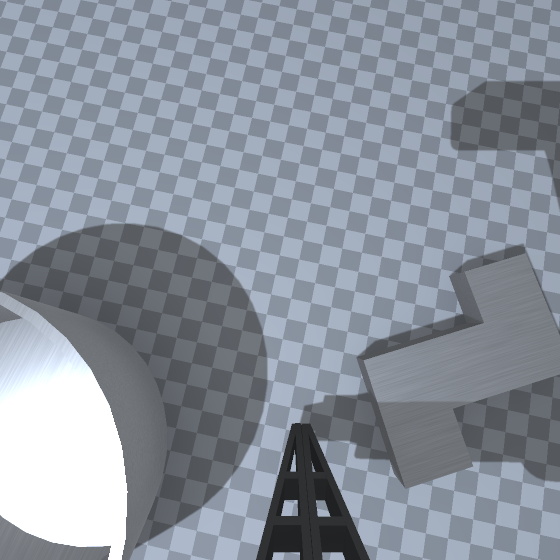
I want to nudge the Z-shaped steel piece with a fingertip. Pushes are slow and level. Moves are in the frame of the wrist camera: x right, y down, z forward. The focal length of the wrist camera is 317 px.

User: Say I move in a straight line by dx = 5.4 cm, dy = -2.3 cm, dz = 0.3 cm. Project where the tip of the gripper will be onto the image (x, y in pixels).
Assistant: (420, 375)

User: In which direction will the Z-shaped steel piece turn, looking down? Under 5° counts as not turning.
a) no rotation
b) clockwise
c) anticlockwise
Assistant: a
